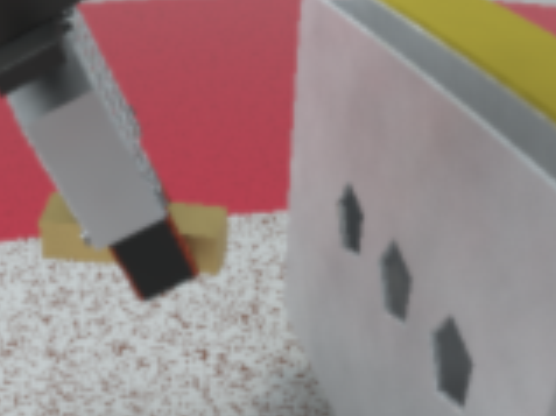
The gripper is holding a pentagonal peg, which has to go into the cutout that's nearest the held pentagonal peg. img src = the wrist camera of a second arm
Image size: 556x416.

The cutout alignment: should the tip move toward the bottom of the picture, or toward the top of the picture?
up
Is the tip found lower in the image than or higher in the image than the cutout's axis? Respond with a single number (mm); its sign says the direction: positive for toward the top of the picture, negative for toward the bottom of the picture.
-3.0
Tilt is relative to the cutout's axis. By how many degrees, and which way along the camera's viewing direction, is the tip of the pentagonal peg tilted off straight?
20° toward the camera
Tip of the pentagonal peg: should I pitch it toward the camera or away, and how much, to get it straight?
Away, 20°
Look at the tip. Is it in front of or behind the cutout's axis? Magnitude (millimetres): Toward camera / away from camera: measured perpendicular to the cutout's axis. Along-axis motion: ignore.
Unclear from this view: somewhere between 2.0 mm in front and 13.0 mm behind. I'd look again from closer, or from another side.
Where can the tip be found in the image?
(222, 243)
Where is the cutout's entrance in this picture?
(349, 221)
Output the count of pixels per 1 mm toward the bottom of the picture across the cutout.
3.1
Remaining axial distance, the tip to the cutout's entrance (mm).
41.6 mm
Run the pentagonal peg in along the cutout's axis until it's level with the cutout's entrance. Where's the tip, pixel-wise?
(349, 230)
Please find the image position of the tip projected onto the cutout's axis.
(222, 233)
